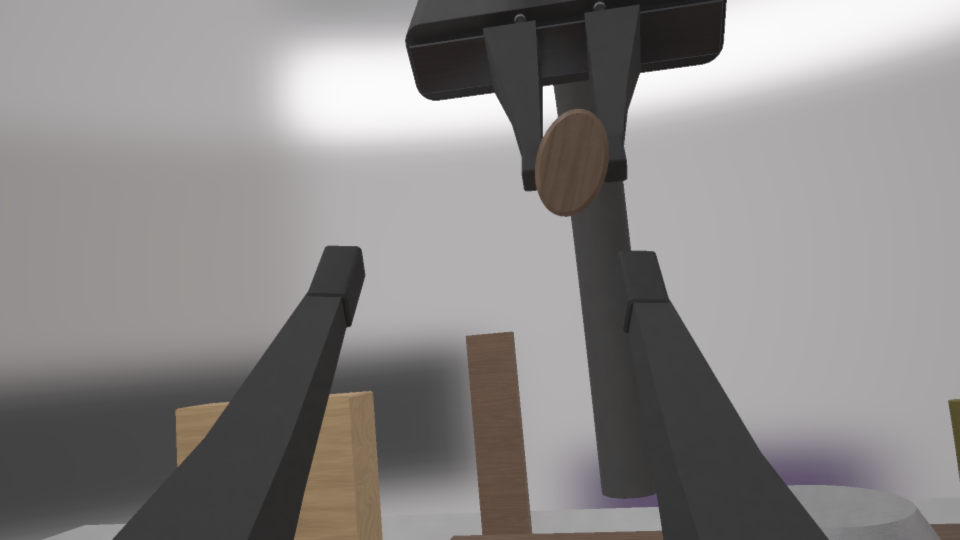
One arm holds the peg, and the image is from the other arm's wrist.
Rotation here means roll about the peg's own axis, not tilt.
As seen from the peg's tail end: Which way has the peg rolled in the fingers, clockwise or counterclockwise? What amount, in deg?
17° counterclockwise
